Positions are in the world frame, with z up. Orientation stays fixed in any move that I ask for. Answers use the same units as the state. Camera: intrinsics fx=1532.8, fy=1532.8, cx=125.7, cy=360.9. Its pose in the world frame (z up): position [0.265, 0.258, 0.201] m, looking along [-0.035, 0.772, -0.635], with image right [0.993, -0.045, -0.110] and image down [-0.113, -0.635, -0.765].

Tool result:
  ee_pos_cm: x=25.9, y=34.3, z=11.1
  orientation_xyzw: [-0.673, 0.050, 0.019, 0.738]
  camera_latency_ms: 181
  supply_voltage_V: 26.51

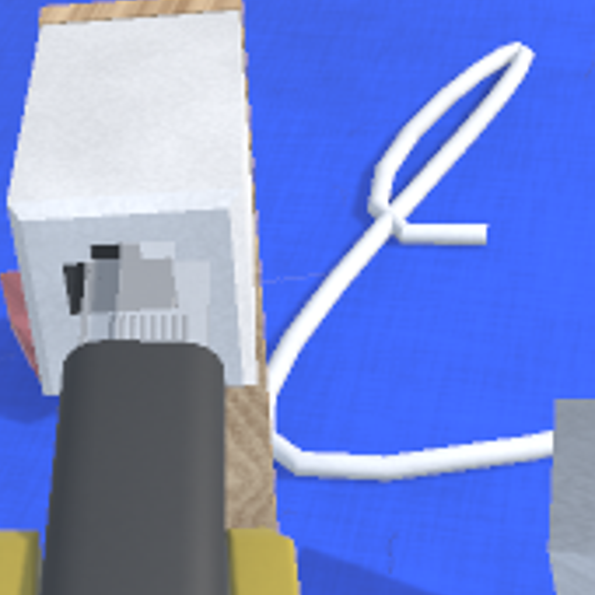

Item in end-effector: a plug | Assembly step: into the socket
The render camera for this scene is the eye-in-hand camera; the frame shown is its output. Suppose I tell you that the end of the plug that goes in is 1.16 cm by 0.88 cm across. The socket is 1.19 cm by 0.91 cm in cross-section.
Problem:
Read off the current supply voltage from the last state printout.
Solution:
26.51 V
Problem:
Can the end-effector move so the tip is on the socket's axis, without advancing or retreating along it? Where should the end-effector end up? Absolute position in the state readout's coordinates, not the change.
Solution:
x=25.4, y=34.3, z=9.9
